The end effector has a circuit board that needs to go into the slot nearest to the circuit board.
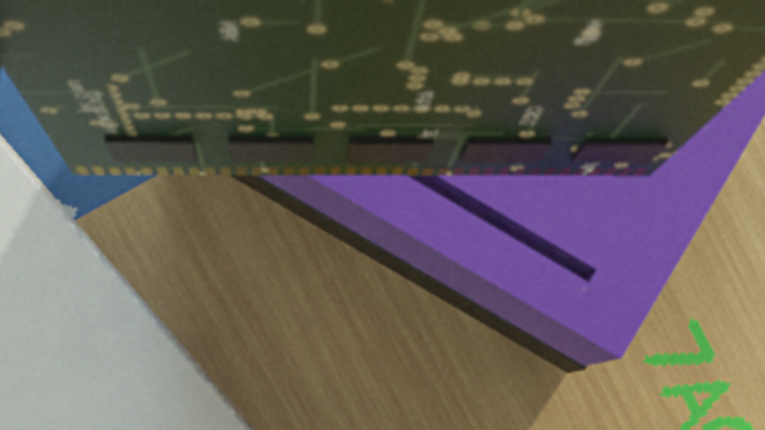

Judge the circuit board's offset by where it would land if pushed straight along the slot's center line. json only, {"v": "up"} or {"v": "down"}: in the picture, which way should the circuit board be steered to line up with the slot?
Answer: {"v": "up"}

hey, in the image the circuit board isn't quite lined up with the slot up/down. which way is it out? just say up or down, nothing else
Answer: down

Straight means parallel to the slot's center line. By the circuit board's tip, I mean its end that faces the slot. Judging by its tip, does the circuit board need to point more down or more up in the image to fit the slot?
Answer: up

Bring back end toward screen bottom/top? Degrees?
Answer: Toward screen bottom, 5°

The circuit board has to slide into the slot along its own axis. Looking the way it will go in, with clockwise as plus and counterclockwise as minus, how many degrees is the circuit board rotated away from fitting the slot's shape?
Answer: -31°

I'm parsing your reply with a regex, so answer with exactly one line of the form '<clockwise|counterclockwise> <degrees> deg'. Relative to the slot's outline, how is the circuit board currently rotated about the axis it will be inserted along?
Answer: counterclockwise 31 deg

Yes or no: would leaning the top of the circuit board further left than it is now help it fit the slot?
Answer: yes

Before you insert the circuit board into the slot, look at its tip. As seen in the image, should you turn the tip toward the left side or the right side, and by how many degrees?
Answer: The right side, 6 degrees
